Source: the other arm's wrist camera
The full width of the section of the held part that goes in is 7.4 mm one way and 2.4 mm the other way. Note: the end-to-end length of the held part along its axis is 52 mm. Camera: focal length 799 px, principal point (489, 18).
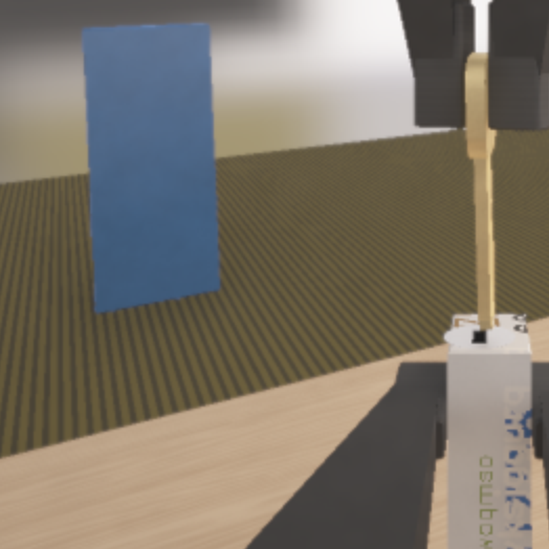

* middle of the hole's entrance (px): (479, 336)
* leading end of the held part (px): (487, 327)
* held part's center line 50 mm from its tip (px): (480, 64)
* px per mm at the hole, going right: 5.3
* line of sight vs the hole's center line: 72 deg
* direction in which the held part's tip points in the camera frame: [0.02, 1.00, 0.07]
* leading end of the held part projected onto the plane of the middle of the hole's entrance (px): (487, 336)
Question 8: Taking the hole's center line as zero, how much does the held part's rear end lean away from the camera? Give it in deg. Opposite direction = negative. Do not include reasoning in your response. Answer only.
-7
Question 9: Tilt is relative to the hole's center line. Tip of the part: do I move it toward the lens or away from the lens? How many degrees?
Toward the lens, 7°
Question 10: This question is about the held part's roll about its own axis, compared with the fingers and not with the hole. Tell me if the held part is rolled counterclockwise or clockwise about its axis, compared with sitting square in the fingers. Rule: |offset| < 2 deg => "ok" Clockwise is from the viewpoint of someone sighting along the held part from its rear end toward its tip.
counterclockwise
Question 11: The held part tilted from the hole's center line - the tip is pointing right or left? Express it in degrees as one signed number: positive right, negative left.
1
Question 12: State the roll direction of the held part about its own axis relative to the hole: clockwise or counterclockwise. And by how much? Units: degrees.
clockwise, 6 deg
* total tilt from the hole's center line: 8 deg
